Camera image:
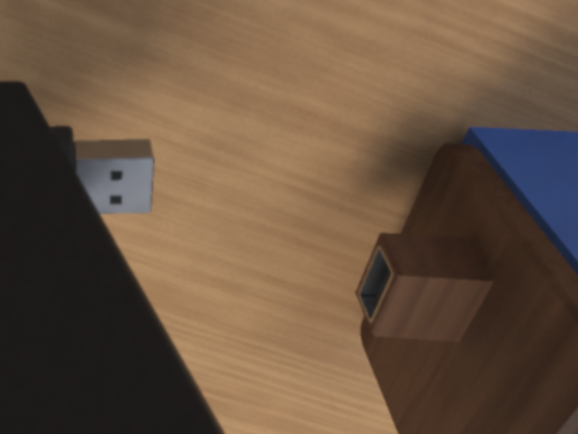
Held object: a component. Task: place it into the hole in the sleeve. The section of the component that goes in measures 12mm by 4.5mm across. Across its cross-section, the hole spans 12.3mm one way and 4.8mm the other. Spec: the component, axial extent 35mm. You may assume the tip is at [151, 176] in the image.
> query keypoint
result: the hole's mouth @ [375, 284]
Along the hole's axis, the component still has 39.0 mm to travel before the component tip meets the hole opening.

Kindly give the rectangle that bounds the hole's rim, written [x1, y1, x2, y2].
[359, 247, 392, 320]

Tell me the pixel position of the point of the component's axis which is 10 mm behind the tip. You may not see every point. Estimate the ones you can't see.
[87, 177]

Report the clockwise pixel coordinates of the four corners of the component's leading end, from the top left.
[150, 137], [154, 158], [151, 213], [147, 192]

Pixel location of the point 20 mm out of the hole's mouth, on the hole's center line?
[253, 276]

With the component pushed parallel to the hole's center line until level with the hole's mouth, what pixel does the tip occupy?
[407, 189]

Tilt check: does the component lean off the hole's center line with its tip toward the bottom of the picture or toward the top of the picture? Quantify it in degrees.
4° up

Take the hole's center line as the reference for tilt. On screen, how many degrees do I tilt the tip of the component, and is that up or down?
4°, down

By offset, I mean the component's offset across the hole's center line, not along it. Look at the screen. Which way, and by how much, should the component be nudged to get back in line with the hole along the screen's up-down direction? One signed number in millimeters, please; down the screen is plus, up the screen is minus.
+14.6 mm

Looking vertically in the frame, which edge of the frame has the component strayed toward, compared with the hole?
The top edge

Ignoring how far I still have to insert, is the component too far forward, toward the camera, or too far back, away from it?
It's too far forward.

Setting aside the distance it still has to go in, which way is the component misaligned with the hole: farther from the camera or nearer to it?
Nearer
